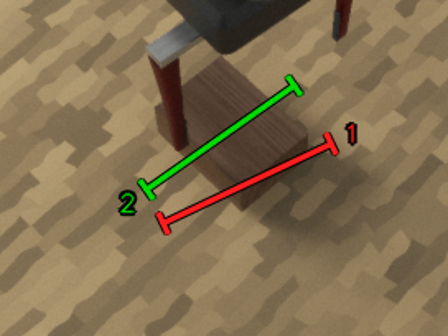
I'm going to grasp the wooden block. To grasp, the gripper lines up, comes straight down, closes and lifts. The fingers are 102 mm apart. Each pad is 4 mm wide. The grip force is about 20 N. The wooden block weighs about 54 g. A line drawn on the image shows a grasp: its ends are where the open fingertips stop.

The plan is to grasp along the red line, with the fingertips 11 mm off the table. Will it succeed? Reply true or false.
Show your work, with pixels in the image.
Open fingertips: [163, 223] and [331, 143]
Way in: clear.
The fingers overlap it by 15 mm from their tips.
They meet a corner or a slope.
That's too steep for friction to hold.
Answer: false
